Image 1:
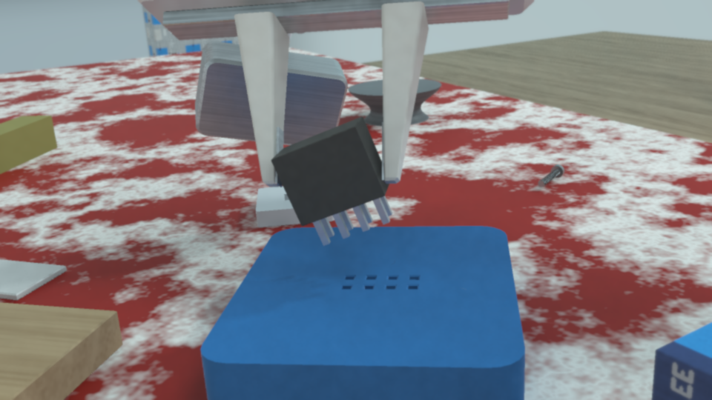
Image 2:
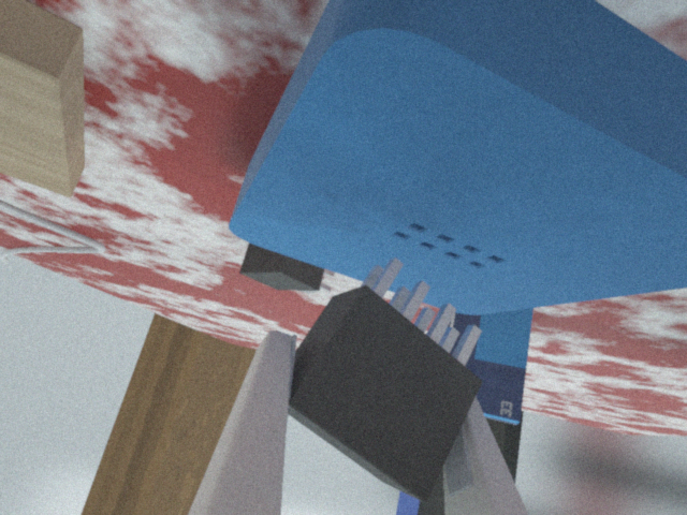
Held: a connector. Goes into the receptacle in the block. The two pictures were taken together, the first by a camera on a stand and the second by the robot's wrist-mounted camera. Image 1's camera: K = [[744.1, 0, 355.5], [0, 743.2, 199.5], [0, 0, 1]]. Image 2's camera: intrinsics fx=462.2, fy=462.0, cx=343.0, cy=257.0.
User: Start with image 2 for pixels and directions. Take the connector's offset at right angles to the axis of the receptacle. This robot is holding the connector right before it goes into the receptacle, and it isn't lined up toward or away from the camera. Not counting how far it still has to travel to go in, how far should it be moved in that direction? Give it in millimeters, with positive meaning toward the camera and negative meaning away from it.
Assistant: -11.5 mm

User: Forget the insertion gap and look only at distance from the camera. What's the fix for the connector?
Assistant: Move it away from the camera.

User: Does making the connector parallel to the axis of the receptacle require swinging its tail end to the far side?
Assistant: Yes

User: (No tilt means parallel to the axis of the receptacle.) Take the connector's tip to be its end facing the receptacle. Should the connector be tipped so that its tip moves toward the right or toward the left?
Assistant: Its tip should move toward the left.

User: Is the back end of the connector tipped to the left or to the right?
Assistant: left

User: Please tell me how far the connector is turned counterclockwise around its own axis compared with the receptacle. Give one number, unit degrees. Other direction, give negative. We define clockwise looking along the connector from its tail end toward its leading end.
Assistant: -1

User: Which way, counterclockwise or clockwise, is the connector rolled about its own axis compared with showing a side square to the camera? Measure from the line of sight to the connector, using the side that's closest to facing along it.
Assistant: Clockwise
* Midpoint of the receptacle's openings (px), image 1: (380, 281)
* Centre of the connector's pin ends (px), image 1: (358, 229)
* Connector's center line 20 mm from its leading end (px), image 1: (336, 180)
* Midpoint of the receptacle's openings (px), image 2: (448, 247)
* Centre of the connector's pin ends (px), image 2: (426, 298)
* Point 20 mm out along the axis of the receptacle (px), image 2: (434, 321)
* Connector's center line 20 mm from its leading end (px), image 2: (383, 372)
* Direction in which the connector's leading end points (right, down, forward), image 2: [0.52, -0.75, 0.40]
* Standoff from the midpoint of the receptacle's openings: 17.4 mm
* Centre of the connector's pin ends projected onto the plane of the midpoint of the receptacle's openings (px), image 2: (439, 228)
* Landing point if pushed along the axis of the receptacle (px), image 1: (360, 272)

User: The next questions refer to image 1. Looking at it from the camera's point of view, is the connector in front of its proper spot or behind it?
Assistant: behind

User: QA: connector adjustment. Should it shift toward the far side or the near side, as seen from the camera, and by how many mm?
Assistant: Near side, 9.5 mm
